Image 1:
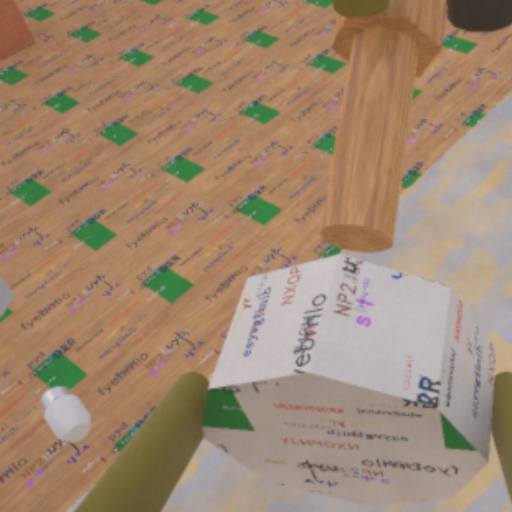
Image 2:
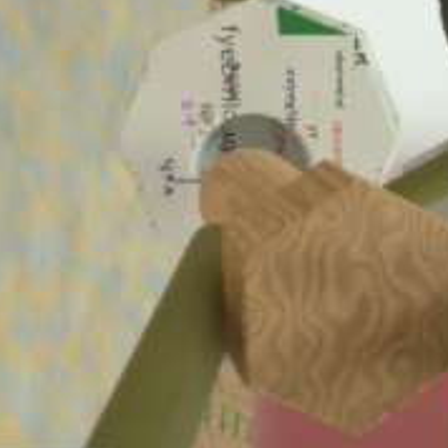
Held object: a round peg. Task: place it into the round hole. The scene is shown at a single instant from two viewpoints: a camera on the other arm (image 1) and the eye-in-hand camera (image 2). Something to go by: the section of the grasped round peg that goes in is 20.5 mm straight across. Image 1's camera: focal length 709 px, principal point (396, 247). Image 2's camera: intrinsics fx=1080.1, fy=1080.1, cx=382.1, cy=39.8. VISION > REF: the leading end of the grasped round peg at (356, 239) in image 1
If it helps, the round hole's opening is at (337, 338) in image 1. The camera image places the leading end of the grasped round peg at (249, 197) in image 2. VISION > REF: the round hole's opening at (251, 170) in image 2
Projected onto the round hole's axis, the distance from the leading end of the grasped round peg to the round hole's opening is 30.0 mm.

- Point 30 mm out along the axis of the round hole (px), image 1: (358, 248)
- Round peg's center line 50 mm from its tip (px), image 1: (379, 85)
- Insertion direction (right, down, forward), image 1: [-0.15, 0.76, -0.63]
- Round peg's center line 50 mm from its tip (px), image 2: (306, 255)
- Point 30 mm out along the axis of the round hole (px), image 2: (229, 198)
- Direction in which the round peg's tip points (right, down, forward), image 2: [-0.30, -0.04, 0.95]
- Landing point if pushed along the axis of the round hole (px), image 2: (268, 169)
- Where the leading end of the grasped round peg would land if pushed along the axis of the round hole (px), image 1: (334, 329)
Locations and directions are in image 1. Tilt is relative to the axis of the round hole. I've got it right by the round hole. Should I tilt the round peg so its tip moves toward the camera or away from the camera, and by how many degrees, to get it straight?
Tip toward the camera, 19°
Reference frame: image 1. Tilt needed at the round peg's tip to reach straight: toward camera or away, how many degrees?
Toward, 19°
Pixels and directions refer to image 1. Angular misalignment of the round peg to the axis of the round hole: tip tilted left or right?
Right
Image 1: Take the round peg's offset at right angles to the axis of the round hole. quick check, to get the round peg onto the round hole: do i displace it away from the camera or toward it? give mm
away from the camera, 3.8 mm
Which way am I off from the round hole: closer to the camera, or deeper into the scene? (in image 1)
Closer to the camera.
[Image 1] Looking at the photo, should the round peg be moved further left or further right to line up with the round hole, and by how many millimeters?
Further right, 1.1 mm
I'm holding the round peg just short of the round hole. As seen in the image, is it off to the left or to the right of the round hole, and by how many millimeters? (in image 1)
To the left, 1.1 mm
